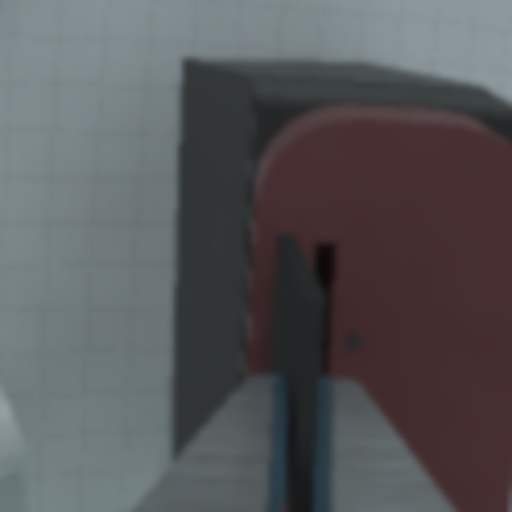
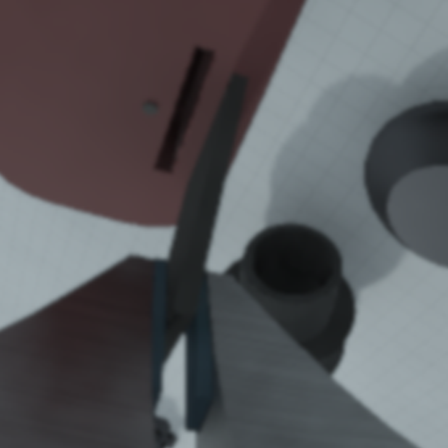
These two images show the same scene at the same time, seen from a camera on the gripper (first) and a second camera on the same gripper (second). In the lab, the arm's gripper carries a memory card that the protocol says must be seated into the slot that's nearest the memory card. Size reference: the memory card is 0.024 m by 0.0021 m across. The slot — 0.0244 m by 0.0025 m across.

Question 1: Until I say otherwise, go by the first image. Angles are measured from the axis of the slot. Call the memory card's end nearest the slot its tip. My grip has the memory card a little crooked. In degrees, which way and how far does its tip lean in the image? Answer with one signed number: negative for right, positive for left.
3.4°
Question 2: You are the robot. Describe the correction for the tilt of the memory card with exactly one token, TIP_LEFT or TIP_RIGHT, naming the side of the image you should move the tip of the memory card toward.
TIP_RIGHT
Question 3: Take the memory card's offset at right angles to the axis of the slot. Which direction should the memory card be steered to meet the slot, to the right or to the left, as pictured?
It should be steered to the right.
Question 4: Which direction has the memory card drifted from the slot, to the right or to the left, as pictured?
It has drifted to the left.
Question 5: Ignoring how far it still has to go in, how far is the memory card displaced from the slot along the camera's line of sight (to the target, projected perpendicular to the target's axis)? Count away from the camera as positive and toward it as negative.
-2 mm
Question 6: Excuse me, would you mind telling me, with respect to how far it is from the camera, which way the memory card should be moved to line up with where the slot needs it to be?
Farther from the camera
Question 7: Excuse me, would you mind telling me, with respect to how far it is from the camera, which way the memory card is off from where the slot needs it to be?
Too near the camera
